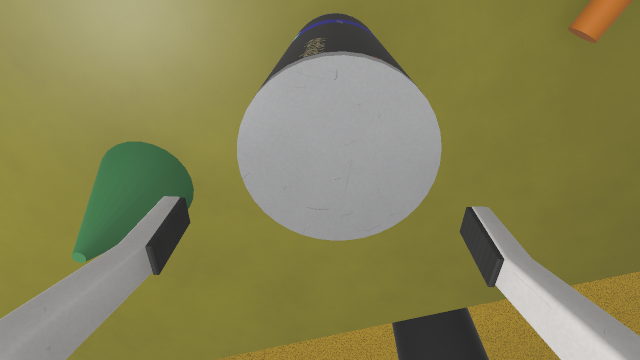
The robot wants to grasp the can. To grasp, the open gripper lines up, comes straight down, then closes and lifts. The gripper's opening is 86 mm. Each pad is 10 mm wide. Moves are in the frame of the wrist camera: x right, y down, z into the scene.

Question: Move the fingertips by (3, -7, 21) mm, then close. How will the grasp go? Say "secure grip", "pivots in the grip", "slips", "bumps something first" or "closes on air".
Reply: slips

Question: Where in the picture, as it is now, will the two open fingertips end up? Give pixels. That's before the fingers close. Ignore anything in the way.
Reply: (217, 186) and (447, 193)

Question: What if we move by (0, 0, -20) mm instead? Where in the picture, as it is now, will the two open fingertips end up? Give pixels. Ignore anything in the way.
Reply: (158, 216) and (495, 227)
